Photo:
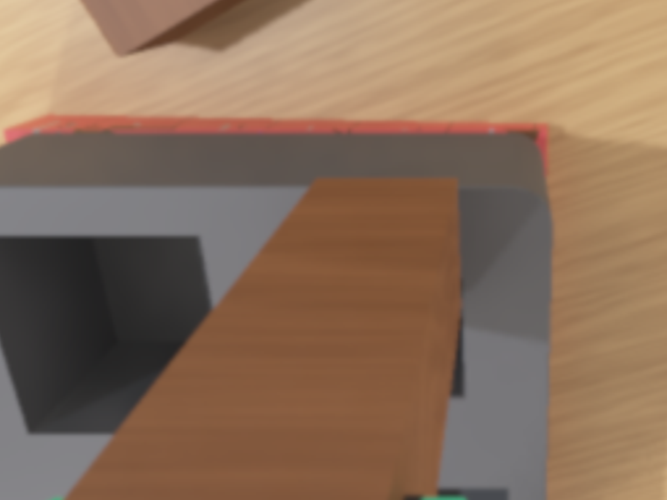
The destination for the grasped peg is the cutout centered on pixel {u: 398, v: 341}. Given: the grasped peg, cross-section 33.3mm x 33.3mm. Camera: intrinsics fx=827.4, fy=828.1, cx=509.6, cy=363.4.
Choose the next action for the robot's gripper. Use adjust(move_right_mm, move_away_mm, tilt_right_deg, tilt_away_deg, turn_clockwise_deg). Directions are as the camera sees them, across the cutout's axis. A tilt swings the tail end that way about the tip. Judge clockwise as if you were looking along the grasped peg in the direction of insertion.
adjust(8.8, 26.0, 0, 0, 0)
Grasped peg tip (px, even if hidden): [392, 243]
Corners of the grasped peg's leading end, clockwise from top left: [323, 181], [452, 181], [456, 301], [335, 301]
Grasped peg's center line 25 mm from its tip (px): [378, 281]
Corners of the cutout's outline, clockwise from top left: [326, 280], [461, 280], [464, 397], [339, 397]
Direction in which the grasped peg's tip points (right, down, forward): [0.00, -0.46, 0.89]
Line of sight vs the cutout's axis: 27°
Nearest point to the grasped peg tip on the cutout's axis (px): [397, 343]
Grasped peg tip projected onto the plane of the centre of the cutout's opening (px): [392, 241]
